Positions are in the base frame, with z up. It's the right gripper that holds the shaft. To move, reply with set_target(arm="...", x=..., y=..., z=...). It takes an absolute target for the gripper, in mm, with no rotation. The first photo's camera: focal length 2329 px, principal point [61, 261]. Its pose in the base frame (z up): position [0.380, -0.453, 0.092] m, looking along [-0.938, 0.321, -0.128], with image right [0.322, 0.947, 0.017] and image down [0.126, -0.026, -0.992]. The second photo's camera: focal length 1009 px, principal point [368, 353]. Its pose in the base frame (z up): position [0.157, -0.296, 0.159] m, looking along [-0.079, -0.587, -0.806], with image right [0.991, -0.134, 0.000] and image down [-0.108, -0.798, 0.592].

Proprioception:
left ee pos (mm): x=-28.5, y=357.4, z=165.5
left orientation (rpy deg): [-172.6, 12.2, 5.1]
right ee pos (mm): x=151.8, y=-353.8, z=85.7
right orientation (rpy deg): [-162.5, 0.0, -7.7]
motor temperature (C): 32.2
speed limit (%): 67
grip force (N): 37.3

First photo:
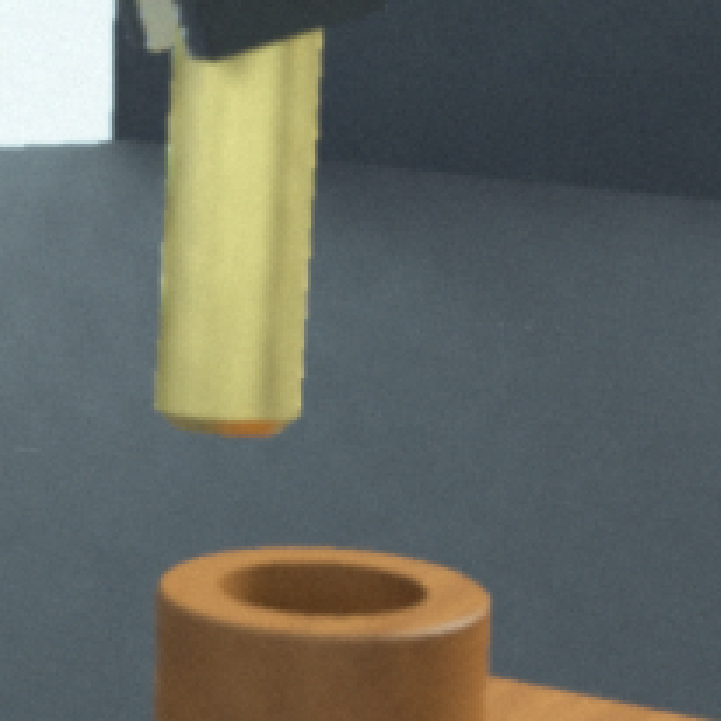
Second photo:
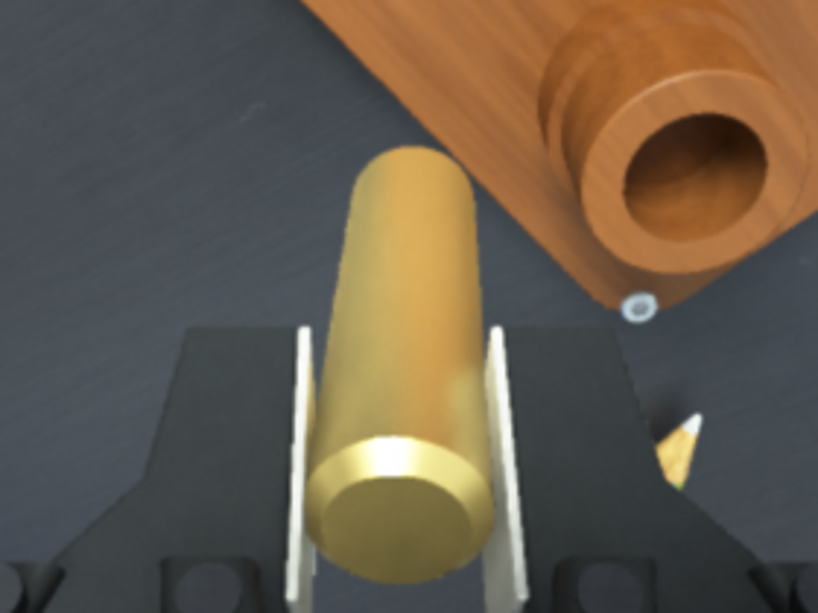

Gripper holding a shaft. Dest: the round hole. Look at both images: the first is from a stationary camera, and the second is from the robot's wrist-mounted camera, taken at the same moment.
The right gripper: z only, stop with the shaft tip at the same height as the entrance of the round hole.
set_target(arm="right", x=151.8, y=-353.8, z=78.6)
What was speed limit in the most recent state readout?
67%
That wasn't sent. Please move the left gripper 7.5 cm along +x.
set_target(arm="left", x=46.5, y=357.4, z=165.5)
